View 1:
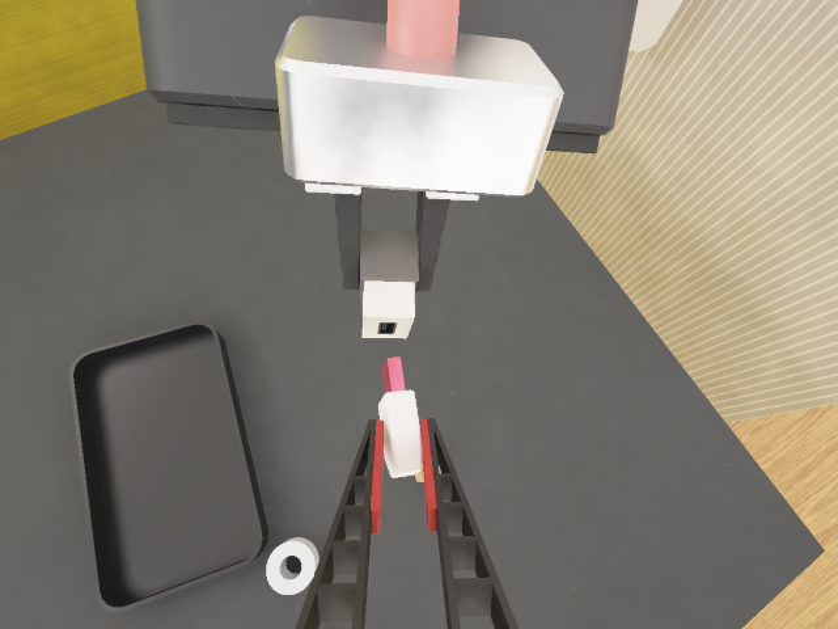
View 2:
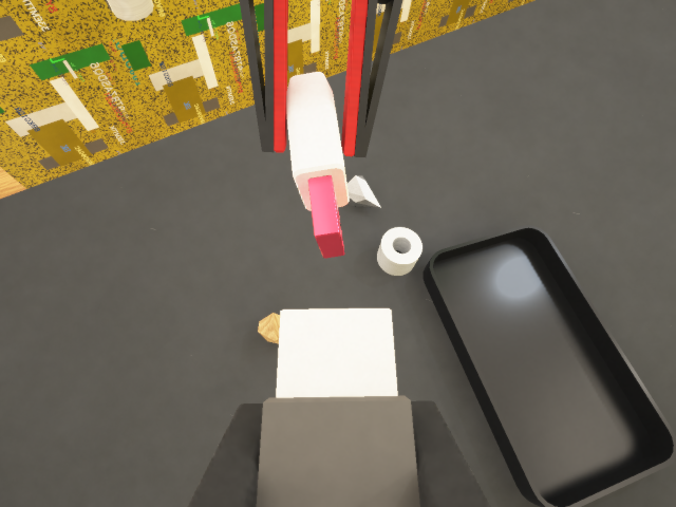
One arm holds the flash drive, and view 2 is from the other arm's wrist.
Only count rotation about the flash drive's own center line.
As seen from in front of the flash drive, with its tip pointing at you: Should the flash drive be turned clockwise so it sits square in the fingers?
yes
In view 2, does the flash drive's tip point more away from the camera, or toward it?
toward
